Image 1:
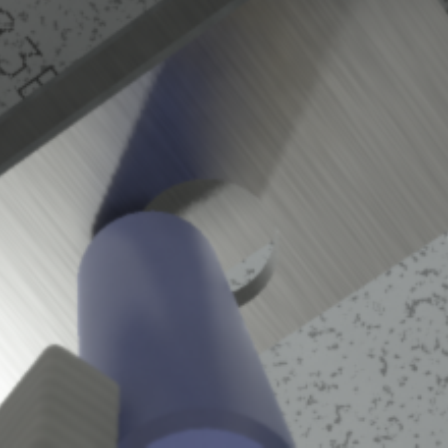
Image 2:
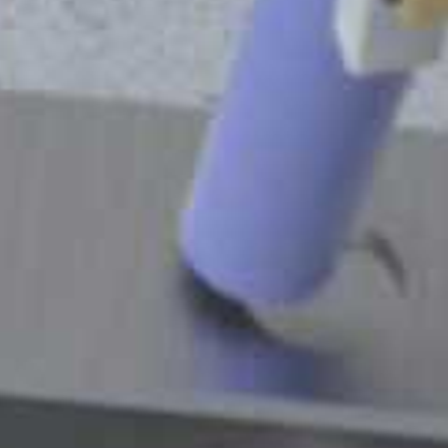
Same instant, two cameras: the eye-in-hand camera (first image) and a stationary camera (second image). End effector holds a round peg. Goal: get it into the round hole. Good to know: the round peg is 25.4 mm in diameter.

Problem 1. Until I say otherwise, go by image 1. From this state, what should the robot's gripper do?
Swing the round peg's back end 5° left and 9° away from the camera, pivoting on its tip. Move the round peg 10.3 mm right and 3.7 mm towards the camera. Then slide it straight in.
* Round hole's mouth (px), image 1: [205, 248]
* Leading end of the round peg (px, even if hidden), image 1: [148, 279]
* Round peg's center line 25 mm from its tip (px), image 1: [160, 336]
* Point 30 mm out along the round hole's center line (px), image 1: [216, 341]
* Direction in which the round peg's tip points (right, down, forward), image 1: [-0.07, -0.05, 1.00]
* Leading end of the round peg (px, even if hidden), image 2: [257, 247]
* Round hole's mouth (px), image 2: [323, 279]
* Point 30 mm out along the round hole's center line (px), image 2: [341, 162]
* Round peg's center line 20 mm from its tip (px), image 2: [287, 164]
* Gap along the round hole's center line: 3.3 mm
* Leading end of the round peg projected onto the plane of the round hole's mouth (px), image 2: [256, 260]
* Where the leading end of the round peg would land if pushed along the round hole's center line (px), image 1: [148, 270]
